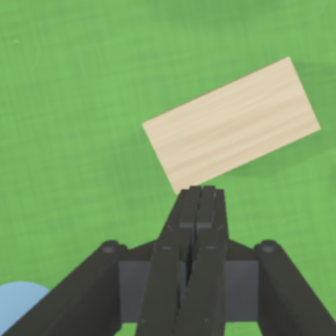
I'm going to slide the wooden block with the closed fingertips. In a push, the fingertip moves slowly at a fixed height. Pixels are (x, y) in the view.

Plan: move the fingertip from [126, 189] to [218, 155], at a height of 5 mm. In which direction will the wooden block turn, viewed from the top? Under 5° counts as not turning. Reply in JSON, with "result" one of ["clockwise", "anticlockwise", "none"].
{"result": "anticlockwise"}

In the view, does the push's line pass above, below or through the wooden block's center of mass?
Below it
